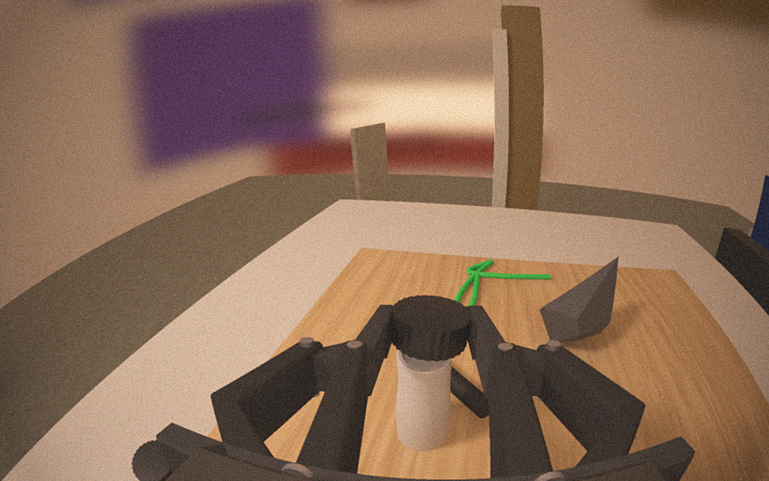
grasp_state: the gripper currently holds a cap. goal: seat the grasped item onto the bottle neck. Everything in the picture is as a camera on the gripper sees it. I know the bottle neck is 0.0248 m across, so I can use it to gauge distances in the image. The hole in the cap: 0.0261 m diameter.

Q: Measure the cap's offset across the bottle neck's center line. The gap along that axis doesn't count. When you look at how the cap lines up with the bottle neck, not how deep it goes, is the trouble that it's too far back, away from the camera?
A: No
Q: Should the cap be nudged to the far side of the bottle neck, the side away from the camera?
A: Yes
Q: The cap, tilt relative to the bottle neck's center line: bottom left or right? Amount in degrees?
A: 5 degrees left
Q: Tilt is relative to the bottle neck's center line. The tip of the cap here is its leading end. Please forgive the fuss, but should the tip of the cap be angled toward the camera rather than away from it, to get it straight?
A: No
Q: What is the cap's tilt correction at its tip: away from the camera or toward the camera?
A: The tip needs 10° away from the camera.
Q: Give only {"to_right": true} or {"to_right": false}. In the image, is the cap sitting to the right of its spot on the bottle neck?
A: {"to_right": true}
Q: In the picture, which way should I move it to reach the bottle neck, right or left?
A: left
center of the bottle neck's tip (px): (424, 352)
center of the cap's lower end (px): (428, 338)
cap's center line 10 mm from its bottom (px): (431, 318)
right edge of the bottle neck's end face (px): (451, 352)
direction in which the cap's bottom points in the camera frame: [-0.06, 0.97, 0.25]
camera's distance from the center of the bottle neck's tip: 14.1 cm
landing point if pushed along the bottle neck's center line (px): (428, 356)
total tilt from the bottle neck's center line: 12 degrees
